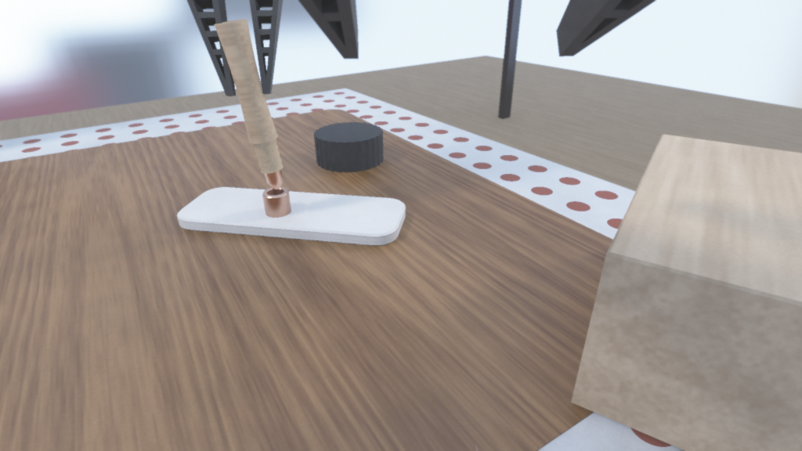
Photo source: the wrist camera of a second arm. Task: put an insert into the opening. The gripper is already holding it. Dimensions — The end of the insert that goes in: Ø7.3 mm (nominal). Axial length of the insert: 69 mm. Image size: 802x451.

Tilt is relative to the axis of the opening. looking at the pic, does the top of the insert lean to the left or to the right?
left
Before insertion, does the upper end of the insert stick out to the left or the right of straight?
left
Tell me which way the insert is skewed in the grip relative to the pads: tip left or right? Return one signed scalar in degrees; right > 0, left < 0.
6
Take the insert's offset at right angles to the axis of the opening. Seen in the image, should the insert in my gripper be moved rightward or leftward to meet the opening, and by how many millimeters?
Leftward, 1 mm
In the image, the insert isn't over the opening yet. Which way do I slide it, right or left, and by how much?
Left, 1 mm
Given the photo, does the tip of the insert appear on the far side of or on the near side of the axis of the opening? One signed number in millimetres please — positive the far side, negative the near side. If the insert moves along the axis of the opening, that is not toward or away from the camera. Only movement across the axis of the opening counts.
-3
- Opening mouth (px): x=275, y=191
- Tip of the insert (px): x=277, y=187
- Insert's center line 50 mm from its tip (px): x=245, y=72
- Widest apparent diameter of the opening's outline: 17 px
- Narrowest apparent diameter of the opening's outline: 7 px
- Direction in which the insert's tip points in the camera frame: [0.12, 0.86, 0.50]
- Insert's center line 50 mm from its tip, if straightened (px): x=259, y=71
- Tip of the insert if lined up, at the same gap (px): x=274, y=185
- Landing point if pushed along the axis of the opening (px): x=278, y=193
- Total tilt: 6 degrees
